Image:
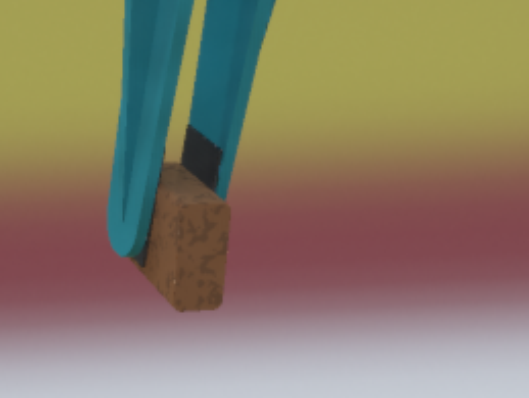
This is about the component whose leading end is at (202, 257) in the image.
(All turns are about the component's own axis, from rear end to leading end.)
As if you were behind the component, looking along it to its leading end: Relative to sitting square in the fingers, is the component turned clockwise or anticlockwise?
clockwise
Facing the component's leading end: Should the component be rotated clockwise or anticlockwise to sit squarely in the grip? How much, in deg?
4° clockwise
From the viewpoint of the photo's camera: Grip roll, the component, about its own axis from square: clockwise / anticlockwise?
anticlockwise
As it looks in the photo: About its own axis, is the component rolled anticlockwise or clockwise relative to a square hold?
anticlockwise
